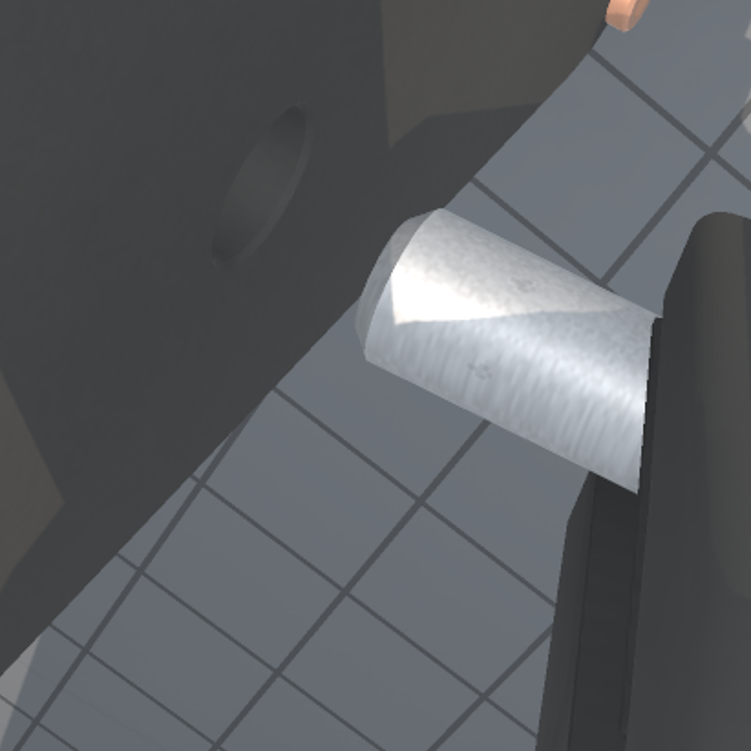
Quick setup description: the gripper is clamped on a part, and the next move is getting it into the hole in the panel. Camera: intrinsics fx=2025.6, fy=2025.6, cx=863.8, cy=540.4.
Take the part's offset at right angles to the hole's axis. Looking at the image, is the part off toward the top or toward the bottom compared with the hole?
It's off toward the bottom of the image.
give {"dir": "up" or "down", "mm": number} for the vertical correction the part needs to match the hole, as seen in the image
{"dir": "up", "mm": 1.1}
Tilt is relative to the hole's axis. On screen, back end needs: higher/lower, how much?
Lower, 2°
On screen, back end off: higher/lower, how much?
Higher, 2°
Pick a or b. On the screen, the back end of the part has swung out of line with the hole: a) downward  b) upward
b
